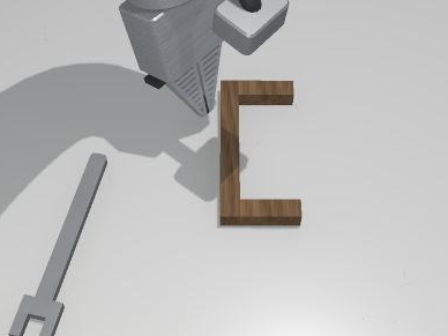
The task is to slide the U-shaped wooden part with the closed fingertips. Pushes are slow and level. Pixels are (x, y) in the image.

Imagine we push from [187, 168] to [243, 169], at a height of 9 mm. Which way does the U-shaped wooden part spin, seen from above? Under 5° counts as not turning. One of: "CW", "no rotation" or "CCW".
CCW
